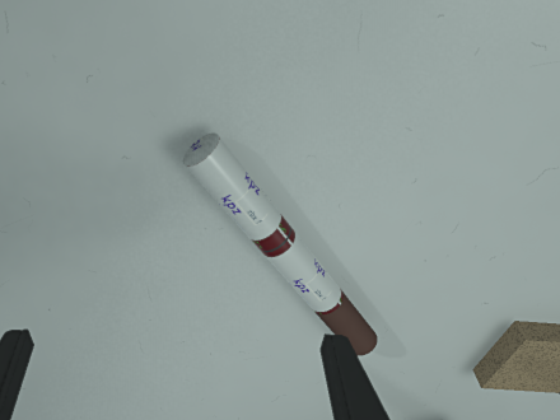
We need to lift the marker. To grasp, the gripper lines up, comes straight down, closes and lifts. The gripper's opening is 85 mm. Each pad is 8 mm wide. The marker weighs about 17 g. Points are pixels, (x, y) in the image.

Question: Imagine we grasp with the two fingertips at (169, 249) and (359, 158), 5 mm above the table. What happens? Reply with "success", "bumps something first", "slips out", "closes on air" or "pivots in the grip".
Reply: success
